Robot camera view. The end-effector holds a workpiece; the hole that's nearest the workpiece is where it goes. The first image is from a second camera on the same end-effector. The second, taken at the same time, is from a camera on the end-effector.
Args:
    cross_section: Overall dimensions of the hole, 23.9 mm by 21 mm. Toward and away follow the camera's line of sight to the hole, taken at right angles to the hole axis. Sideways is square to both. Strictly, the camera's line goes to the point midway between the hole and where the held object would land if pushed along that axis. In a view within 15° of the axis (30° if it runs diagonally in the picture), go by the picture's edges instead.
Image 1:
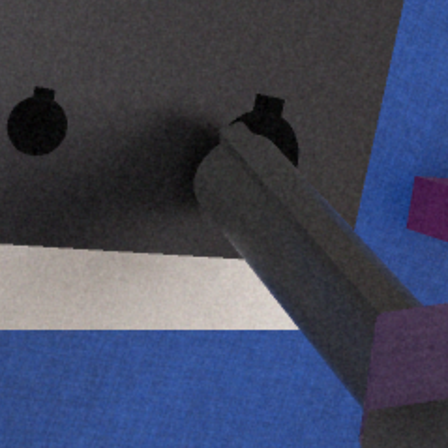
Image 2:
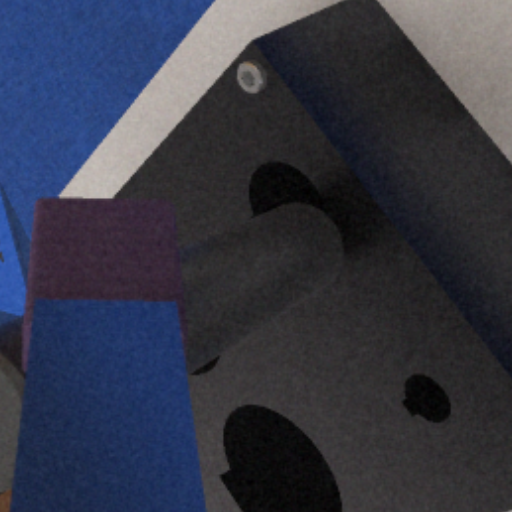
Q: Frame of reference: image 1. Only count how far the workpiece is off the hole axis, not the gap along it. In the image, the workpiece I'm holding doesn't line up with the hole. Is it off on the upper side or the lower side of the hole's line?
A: lower

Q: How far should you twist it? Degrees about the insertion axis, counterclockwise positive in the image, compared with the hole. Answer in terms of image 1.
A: -34

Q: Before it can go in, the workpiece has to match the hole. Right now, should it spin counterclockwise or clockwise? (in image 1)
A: clockwise

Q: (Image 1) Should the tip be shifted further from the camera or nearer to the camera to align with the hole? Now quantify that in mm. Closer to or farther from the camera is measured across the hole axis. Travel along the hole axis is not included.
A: 8 mm further

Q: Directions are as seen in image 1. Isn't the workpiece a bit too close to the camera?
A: Yes

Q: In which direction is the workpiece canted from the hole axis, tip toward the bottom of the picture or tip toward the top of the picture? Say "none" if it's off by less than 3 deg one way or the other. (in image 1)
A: up

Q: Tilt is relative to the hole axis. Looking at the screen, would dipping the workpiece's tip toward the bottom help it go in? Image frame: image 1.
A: Yes

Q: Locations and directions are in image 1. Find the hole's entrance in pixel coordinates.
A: x=257, y=159

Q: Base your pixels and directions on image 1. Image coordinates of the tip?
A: x=235, y=171

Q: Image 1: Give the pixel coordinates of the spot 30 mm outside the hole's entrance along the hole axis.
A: x=349, y=188

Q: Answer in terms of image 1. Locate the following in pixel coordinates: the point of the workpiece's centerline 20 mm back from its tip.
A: x=284, y=229

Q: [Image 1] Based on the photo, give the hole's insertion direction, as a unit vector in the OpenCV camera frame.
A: [-0.72, -0.19, 0.67]

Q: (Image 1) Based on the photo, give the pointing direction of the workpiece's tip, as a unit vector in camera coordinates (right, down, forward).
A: [-0.60, -0.54, 0.59]

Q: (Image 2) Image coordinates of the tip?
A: x=302, y=246

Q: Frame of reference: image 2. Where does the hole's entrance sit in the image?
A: x=287, y=207

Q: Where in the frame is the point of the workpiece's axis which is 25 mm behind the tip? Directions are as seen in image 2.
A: x=251, y=273

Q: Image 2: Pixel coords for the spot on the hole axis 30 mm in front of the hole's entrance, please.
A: x=191, y=266

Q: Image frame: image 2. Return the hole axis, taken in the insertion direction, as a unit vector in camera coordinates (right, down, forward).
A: [0.73, -0.29, 0.62]

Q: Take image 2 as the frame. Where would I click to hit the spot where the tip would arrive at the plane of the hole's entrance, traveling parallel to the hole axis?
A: x=317, y=236

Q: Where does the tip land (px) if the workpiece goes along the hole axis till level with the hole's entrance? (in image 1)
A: x=220, y=166
